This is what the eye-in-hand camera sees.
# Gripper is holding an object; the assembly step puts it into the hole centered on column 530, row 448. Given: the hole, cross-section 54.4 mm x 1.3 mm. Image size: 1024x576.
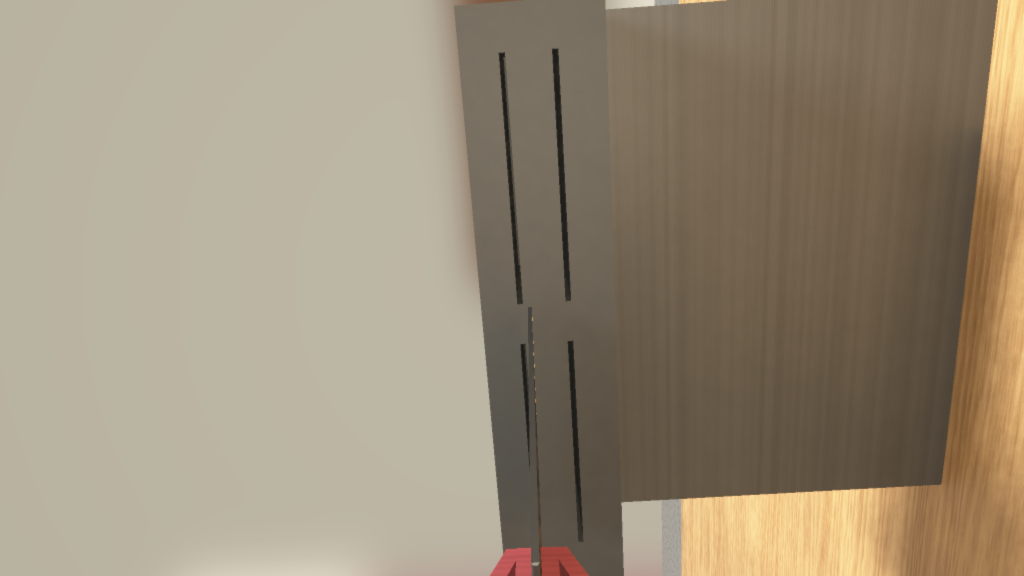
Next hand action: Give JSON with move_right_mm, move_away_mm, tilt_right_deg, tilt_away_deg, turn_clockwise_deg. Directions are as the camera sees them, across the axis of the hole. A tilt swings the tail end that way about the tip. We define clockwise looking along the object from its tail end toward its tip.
{"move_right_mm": -1.1, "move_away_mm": 9.7, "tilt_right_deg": 0, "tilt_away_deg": 0, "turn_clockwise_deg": -1}
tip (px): (534, 415)
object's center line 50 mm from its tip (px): (538, 555)
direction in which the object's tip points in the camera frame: [0.01, -0.28, 0.96]
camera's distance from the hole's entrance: 17.3 cm
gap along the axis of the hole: 1.6 mm
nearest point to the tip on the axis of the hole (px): (530, 451)
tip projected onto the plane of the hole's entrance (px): (534, 412)
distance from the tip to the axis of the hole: 9.8 mm
